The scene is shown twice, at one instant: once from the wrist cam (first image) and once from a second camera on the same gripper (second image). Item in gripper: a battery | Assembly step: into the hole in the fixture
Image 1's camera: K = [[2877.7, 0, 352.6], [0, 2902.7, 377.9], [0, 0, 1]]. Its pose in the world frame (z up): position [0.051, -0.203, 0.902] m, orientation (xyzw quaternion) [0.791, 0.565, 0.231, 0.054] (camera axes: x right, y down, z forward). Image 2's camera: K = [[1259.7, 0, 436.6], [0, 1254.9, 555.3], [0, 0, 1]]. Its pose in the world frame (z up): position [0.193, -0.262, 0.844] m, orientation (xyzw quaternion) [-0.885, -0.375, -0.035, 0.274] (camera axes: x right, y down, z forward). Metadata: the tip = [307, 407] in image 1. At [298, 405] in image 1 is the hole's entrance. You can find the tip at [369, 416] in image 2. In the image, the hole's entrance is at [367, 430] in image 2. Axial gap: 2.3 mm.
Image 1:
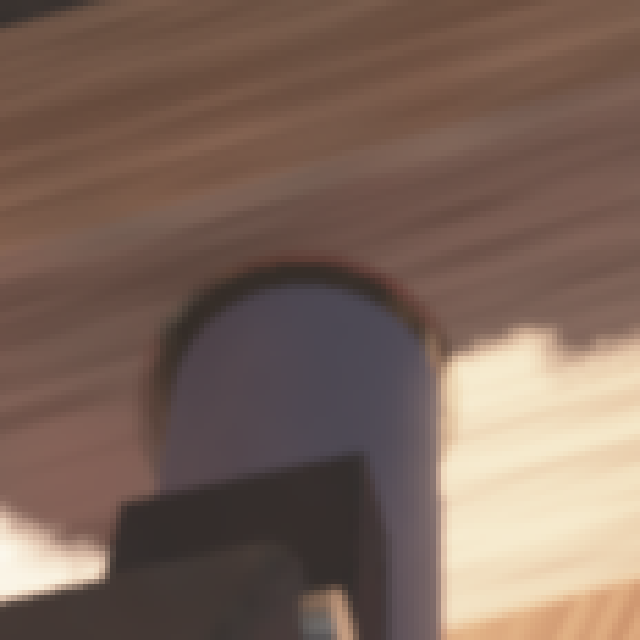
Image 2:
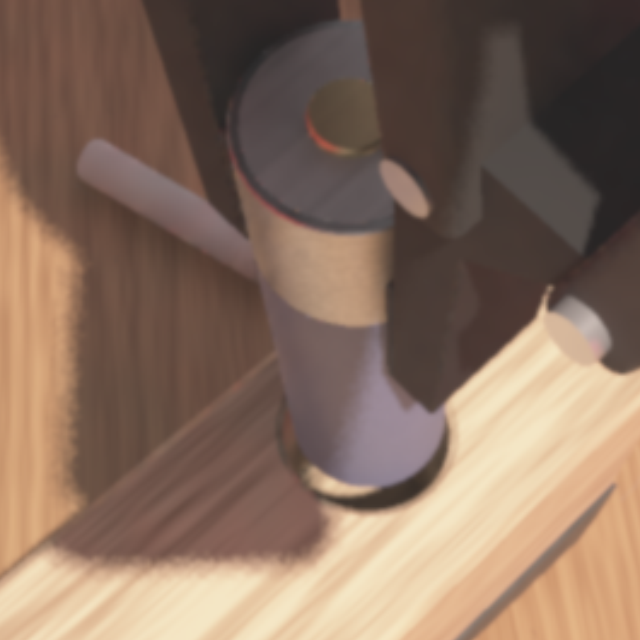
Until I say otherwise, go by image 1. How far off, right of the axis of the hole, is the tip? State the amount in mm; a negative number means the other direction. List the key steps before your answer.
Tip at [307, 407], hole at [298, 405]
Gap along the axis ≈ 2.3 mm
Pushed straight in, it lands at [305, 395]
Its miss has a component of 7.9 px right
Scale that way ≈ 12.69 px/mm
Offset = 7.9 / 12.69 = 0.6 mm
Answer: +0.6

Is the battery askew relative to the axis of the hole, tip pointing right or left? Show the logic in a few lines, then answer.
Tip at [307, 407]
10 mm back along its center line: [302, 467]
If it were straight, that would be at [316, 465]
The difference has a component of 14.4 px left
At about 13.36 px/mm, that's 14.4 / 13.36 = 1.1 mm
Its rear end leans asin(1.1 / 10) = 6° that way, so its tip points right
Answer: right
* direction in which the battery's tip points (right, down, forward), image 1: [0.02, -0.44, 0.90]
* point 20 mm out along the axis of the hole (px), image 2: [377, 364]
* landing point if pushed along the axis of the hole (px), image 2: [368, 423]
